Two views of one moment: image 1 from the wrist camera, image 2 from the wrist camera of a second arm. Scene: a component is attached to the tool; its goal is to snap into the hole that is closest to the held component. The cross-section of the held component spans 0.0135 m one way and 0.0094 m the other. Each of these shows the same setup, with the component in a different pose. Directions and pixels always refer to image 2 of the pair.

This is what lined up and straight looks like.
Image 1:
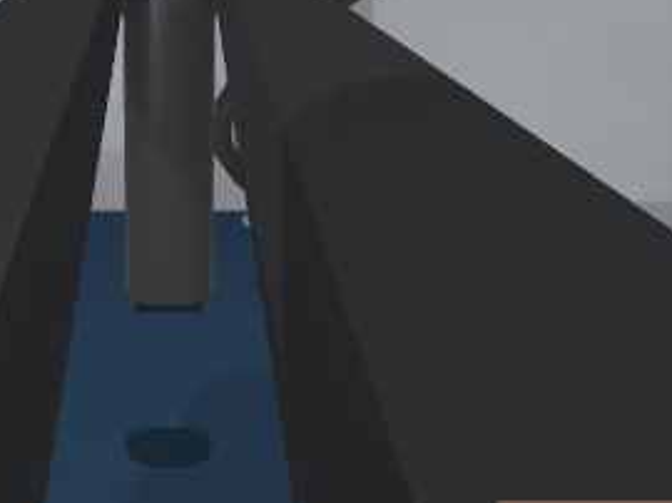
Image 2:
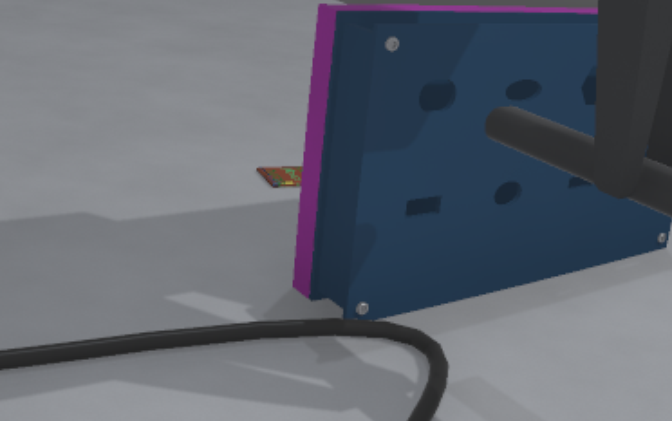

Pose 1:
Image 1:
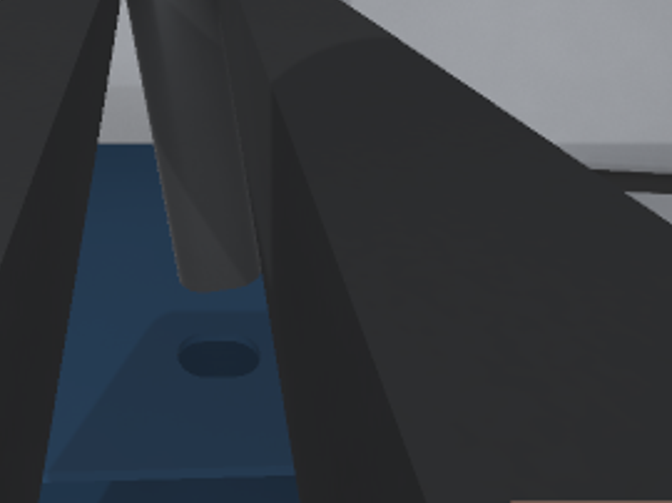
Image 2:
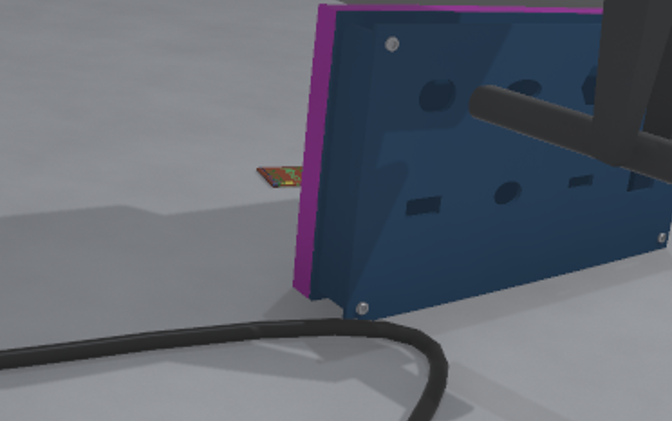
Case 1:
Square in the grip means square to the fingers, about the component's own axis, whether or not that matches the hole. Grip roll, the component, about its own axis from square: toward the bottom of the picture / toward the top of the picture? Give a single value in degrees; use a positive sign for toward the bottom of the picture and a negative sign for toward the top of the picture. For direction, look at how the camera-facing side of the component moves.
0
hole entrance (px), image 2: (437, 96)
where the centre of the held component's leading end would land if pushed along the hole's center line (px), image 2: (440, 84)

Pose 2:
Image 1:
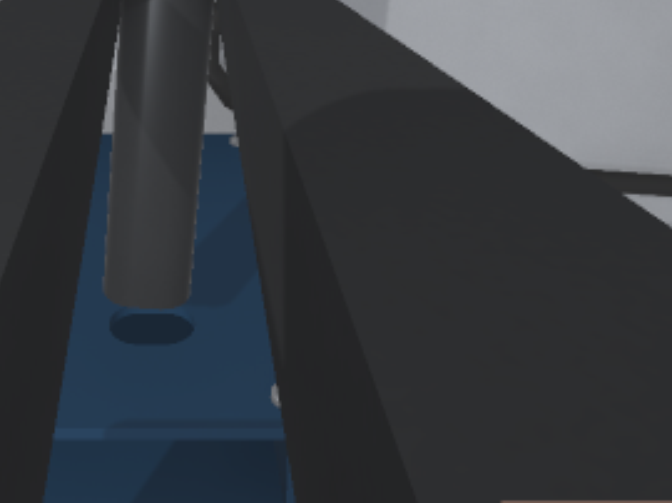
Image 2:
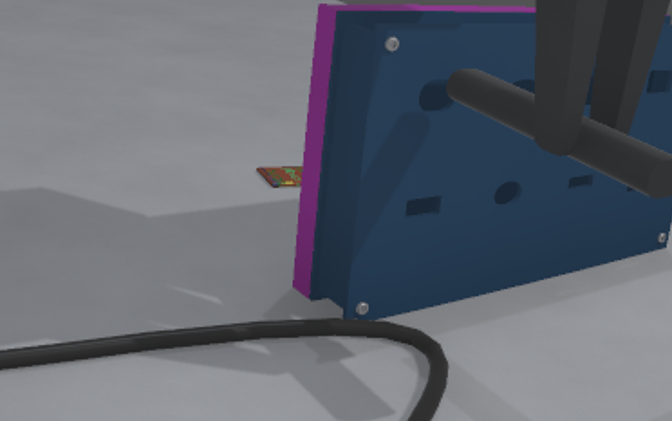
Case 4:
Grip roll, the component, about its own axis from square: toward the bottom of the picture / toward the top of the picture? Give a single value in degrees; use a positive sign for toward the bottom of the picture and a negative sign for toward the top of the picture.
0
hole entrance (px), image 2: (437, 96)
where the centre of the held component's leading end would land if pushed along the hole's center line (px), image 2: (442, 75)

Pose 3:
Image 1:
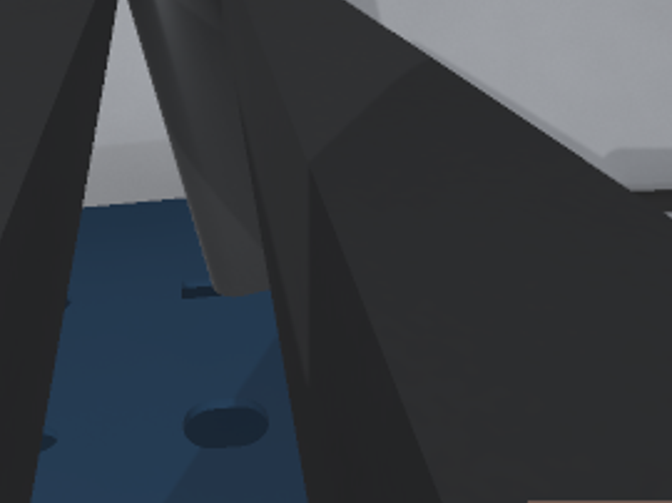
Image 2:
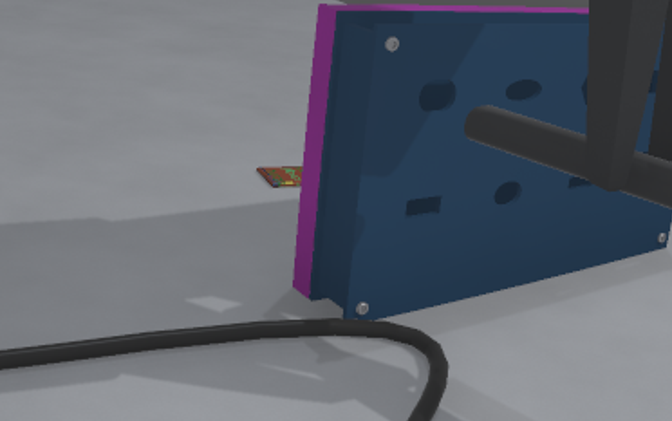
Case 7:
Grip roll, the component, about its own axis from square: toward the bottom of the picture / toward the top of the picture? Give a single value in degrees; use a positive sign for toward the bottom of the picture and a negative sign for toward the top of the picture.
0
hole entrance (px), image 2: (437, 96)
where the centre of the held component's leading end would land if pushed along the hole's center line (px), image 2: (419, 96)

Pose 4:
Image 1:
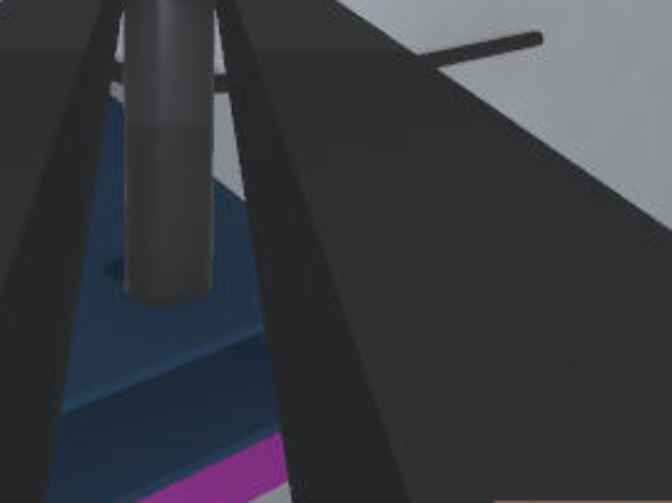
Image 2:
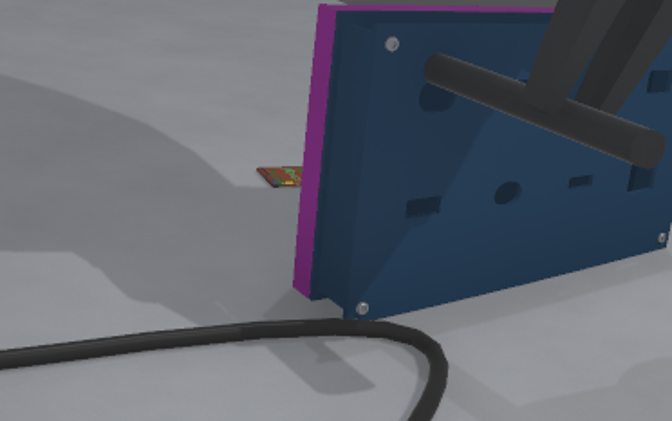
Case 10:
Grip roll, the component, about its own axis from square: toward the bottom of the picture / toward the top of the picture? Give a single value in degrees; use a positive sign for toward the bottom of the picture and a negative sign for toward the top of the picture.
14
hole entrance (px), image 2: (437, 96)
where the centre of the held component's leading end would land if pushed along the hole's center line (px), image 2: (440, 70)

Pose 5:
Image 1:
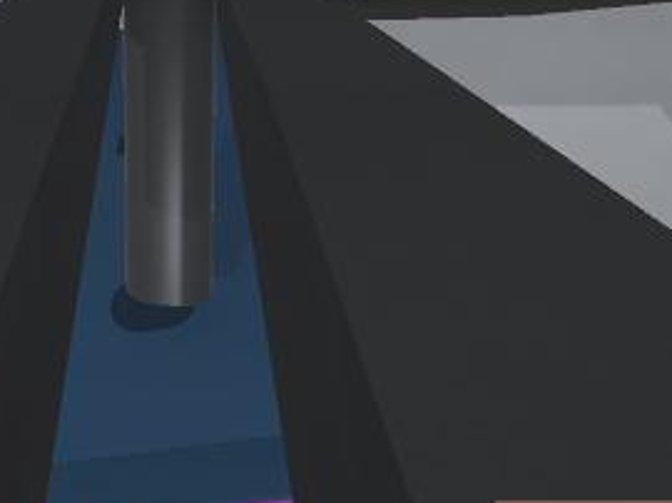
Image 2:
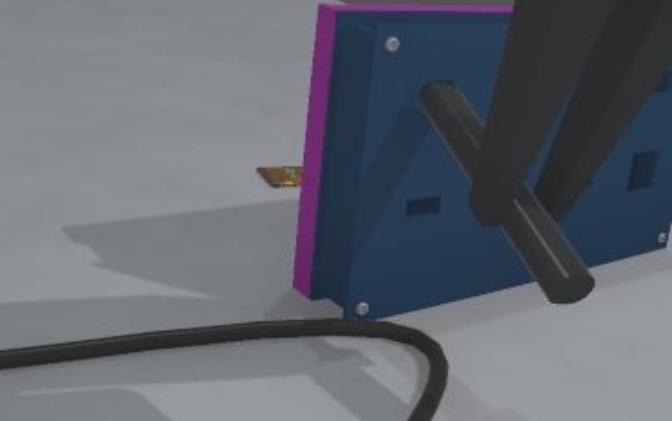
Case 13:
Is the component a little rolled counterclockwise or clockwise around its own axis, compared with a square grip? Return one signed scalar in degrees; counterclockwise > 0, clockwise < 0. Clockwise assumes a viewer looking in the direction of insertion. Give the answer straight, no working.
-8
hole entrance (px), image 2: (437, 96)
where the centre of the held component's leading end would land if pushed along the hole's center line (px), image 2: (429, 93)
